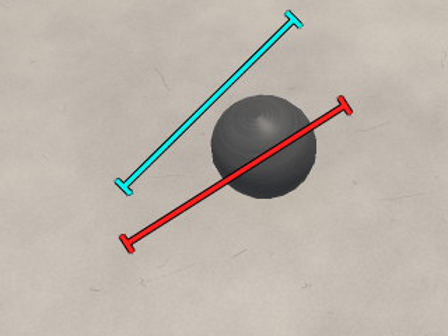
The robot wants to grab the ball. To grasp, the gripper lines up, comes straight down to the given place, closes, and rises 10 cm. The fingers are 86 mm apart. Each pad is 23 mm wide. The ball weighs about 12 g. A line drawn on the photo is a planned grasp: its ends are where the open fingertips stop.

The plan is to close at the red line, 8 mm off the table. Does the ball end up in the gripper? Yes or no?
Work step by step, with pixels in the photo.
Open fingertips: [126, 243] and [344, 105]
Way in: clear.
The fingers overlap it by 26 mm from their tips.
Width at the pads: 33 mm
Once gripped, the pads press on it head-on.
Weight: about 12 g
Center of mass: [264, 147], 3 mm horizontally from the middle of where it's gripped
The pads can hold that.
Answer: Yes
